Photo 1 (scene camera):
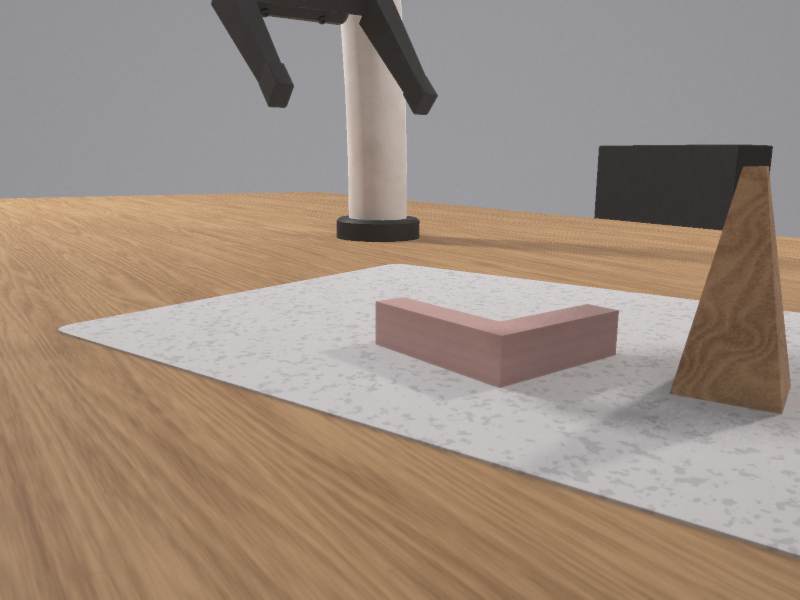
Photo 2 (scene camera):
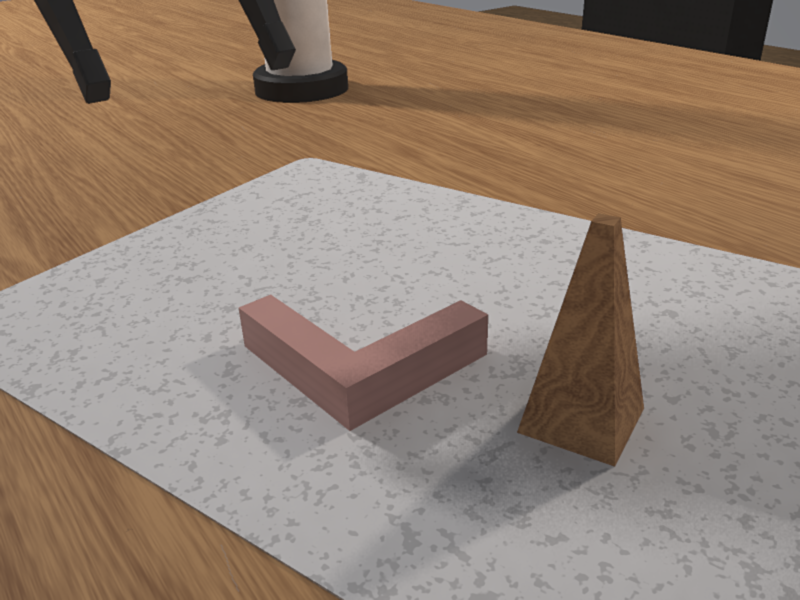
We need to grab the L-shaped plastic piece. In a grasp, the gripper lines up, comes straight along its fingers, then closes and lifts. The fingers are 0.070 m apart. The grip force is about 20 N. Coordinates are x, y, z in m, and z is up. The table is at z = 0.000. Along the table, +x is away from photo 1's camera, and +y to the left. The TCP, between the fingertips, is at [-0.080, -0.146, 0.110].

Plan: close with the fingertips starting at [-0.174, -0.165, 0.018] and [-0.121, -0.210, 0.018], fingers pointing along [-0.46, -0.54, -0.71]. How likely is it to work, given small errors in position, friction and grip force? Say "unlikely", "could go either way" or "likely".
likely
